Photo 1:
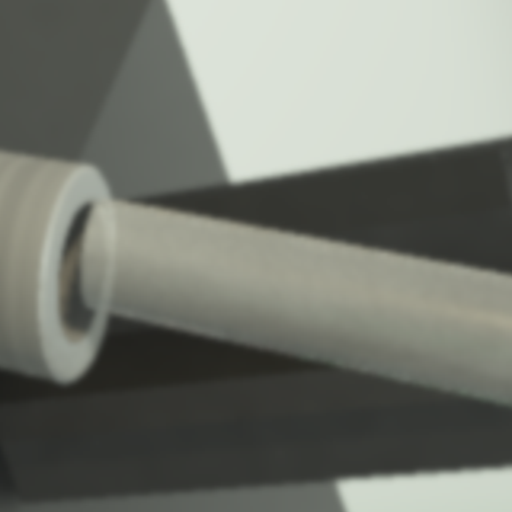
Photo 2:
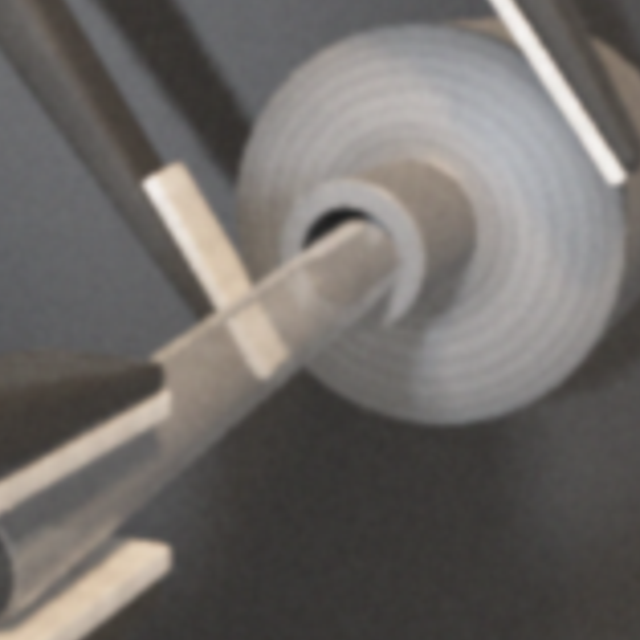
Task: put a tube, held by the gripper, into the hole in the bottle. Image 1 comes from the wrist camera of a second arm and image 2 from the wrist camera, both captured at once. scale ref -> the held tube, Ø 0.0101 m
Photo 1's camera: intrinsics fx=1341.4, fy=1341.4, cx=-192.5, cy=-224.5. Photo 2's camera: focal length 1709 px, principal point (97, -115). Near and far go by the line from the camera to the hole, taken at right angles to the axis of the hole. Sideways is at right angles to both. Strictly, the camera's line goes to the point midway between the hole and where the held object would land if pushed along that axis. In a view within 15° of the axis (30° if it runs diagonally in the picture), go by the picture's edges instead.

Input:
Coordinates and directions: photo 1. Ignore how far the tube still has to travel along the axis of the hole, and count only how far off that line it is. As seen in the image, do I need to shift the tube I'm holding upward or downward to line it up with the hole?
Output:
downward

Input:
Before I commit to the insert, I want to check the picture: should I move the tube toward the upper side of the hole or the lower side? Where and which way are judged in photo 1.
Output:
Move it toward the lower side in the picture.

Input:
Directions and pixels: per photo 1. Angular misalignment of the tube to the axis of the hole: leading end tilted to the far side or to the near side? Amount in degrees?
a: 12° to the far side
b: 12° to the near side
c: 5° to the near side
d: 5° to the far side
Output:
c

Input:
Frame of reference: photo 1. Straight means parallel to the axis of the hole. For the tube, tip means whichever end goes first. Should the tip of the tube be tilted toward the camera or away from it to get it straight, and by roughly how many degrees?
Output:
Away from the camera, 5°
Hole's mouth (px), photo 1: (82, 272)
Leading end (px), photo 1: (96, 252)
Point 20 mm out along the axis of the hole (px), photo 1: (297, 315)
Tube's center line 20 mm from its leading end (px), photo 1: (314, 298)
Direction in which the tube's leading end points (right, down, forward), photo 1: [-0.88, -0.04, 0.47]
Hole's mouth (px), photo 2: (348, 256)
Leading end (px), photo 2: (362, 260)
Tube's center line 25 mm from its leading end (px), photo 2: (300, 307)
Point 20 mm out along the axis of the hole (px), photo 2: (299, 279)
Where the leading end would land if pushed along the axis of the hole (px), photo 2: (364, 259)
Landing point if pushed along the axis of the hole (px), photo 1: (87, 250)
